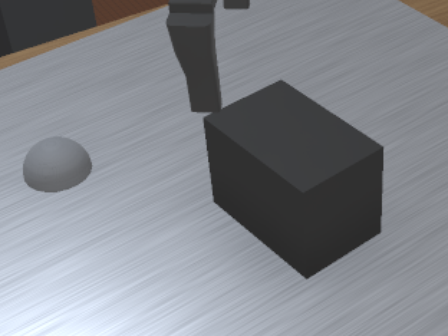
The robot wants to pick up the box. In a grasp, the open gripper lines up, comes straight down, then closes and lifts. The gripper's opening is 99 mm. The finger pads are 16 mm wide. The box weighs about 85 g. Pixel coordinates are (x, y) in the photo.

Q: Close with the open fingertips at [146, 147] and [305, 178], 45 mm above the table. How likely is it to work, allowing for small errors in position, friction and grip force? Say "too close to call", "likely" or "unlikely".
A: unlikely
